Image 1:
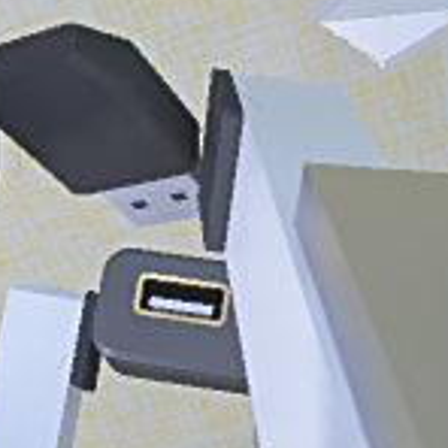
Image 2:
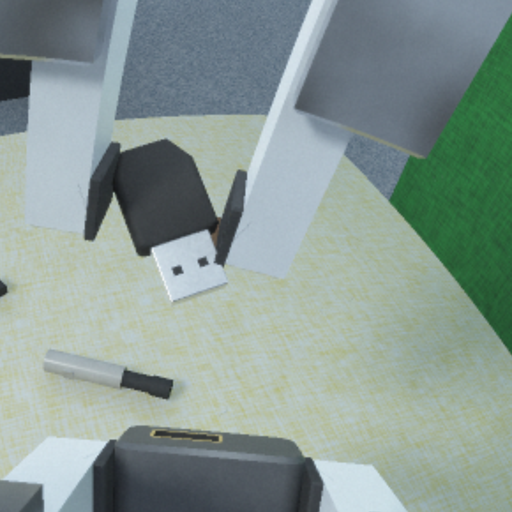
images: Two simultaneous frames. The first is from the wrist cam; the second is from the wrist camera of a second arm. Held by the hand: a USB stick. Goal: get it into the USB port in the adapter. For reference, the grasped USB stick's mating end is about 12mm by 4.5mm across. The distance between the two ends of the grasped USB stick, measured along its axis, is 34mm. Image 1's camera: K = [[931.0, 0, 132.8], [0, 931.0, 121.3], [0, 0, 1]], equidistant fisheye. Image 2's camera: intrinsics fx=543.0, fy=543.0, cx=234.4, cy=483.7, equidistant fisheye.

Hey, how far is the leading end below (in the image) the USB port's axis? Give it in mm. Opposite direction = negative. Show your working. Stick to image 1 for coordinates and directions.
Leading end at (180, 205), USB port at (181, 299)
Gap along the axis ≈ 27.5 mm
Pushed straight in, it lands at (186, 261)
Its miss has a component of 37.3 px up in the image
Scale that way ≈ 6.32 px/mm
Offset = 37.3 / 6.32 = 5.9 mm
Answer: -5.9

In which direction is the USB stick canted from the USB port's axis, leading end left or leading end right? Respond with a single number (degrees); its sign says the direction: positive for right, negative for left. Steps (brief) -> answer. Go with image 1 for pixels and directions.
Leading end at (180, 205)
30 mm back along its center line: (52, 74)
If it were straight, that would be at (170, 106)
The difference has a component of 122.0 px left
At about 10.0 px/mm, that's 122.0 / 10.0 = 12.2 mm
Its rear end leans asin(12.2 / 30) = 24° that way, so its leading end points right
Answer: 24

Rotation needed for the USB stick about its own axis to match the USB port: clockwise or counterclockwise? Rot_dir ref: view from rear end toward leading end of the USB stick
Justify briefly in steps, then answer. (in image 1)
Across its leading end, its midline runs from (139, 213) to (224, 196)
Matched to the USB port, that would run from (140, 207) to (223, 203)
So it's rolled about 9° counterclockwise
Answer: Clockwise

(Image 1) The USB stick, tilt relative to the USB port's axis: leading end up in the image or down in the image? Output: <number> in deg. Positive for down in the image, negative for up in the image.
11

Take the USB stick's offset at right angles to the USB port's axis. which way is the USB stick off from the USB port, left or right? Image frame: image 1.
right

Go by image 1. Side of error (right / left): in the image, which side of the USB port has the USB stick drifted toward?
Right
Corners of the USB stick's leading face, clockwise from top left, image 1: (140, 198), (224, 181), (224, 213), (137, 229)
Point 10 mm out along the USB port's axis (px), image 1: (179, 283)
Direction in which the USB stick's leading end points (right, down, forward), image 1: [0.48, 0.51, 0.71]
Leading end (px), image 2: (199, 294)
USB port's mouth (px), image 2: (186, 435)
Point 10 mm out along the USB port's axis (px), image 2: (191, 385)
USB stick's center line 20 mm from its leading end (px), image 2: (165, 206)
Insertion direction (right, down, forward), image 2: [-0.10, 0.95, 0.30]
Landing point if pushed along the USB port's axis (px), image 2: (187, 429)

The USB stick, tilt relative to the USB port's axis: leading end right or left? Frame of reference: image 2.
Right

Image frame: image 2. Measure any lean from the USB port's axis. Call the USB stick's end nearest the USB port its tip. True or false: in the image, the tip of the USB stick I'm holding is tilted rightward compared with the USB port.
True

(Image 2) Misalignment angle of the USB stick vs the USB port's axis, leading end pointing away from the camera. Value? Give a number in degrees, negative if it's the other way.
-8

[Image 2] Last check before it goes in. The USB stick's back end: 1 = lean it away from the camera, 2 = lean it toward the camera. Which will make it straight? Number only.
2
